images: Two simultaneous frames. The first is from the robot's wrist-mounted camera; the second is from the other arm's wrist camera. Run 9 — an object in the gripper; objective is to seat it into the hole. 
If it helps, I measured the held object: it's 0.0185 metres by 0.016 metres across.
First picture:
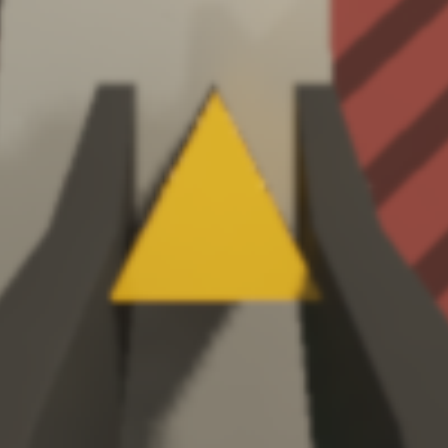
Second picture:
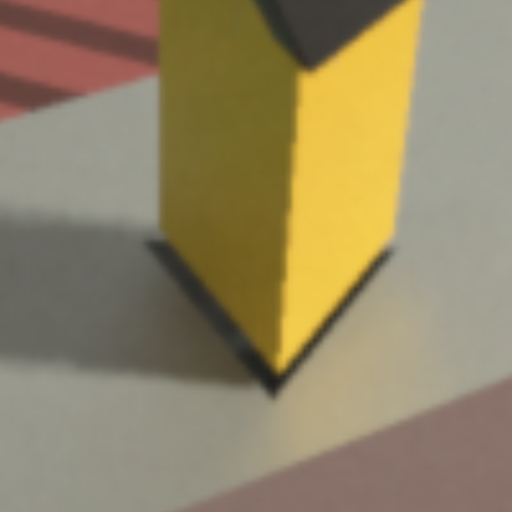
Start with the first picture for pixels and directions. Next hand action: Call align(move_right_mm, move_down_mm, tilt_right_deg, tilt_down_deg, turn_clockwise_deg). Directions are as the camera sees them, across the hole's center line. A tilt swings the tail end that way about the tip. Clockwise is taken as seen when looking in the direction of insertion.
align(-0.2, 0.3, 0, 0, 0)
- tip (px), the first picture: (214, 179)
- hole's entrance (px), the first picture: (213, 181)
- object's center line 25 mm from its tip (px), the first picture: (215, 195)
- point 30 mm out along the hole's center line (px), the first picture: (212, 199)
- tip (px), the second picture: (276, 275)
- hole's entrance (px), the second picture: (270, 293)
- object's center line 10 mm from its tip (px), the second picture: (283, 172)
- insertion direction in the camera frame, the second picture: [-0.04, 0.71, 0.70]
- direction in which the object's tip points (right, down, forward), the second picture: [-0.04, 0.71, 0.71]
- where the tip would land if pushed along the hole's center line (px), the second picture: (275, 294)
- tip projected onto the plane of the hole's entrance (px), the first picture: (214, 178)

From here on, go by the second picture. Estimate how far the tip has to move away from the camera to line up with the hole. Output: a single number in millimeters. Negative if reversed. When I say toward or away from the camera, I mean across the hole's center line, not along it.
0

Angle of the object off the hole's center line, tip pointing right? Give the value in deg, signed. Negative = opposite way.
0
